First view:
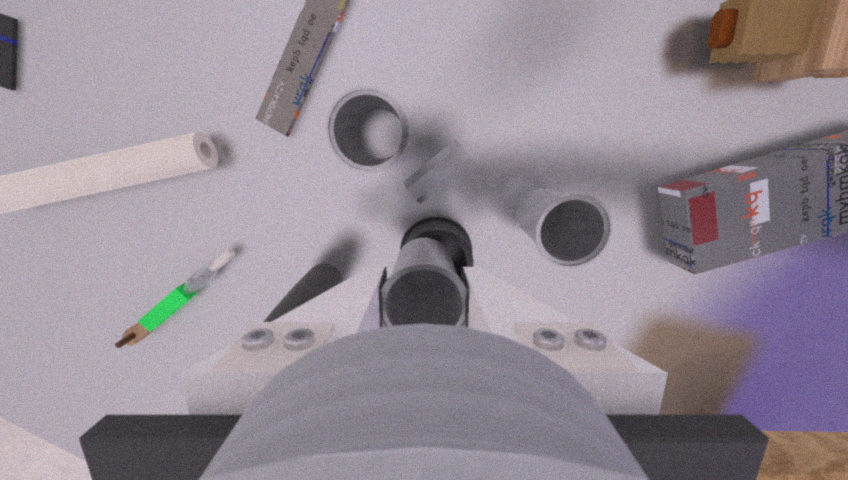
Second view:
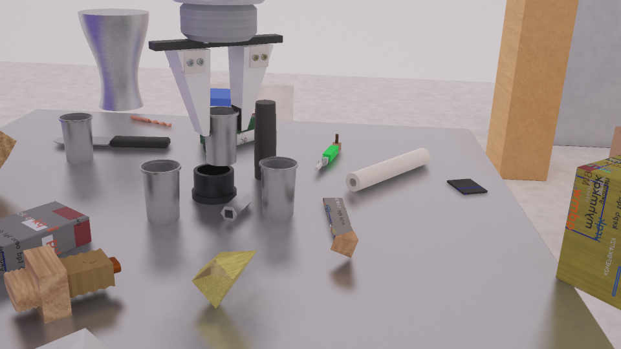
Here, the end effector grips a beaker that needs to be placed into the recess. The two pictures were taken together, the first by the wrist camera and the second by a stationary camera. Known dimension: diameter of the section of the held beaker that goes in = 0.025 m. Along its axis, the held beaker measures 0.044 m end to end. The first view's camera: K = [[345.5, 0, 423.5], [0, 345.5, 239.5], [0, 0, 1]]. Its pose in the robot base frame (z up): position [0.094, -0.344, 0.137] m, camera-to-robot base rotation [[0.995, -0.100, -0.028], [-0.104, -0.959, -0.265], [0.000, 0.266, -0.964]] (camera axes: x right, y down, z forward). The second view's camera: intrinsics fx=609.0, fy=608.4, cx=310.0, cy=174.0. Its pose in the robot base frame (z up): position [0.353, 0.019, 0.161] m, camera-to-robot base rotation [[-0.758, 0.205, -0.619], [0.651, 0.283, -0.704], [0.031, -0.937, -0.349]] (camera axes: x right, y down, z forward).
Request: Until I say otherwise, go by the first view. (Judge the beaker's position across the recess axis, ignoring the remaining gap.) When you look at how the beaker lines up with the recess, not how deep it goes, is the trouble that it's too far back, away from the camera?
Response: No
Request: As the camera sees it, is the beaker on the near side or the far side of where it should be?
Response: the near side
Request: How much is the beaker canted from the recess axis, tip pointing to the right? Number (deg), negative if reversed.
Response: 0.0
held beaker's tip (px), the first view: [423, 264]
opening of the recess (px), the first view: [437, 264]
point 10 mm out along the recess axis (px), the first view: [438, 271]
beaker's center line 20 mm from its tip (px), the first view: [423, 281]
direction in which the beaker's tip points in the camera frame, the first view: [0.00, -0.27, 0.96]
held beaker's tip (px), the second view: [221, 161]
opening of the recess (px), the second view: [213, 169]
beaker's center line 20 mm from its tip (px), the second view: [221, 138]
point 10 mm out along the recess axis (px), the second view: [213, 158]
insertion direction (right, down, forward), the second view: [-0.03, 0.94, 0.35]
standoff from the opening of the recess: 7.0 mm
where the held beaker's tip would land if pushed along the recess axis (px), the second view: [221, 169]
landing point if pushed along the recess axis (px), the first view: [423, 259]
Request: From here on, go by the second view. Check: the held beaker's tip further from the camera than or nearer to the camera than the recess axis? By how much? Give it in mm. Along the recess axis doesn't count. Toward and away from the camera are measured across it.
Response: 0.7 mm further
